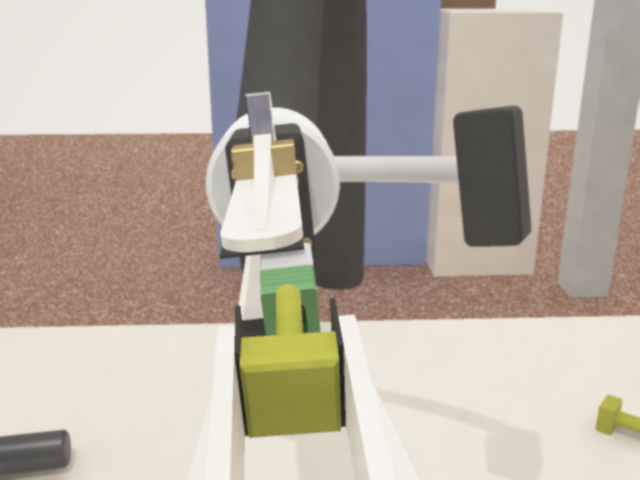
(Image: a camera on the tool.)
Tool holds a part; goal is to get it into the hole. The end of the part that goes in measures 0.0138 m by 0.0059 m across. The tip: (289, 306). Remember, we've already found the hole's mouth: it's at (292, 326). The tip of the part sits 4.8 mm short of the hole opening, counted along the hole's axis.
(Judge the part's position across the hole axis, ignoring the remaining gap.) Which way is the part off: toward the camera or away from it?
Toward the camera, 10 mm.

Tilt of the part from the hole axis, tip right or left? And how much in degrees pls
right, 1 deg

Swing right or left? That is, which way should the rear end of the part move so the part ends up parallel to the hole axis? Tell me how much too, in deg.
right, 1 deg

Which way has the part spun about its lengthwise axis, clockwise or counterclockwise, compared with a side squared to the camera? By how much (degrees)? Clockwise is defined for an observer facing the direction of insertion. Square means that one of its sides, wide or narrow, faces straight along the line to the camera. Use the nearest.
counterclockwise, 2 deg

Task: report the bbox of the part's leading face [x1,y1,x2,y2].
[279, 285, 298, 326]

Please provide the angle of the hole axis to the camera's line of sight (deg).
37 deg

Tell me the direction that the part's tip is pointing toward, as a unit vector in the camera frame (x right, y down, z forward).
[-0.06, -0.49, 0.87]

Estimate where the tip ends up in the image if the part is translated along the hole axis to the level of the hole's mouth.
(288, 295)

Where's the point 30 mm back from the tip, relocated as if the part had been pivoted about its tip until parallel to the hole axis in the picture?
(295, 390)

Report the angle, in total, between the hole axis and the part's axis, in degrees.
1 deg
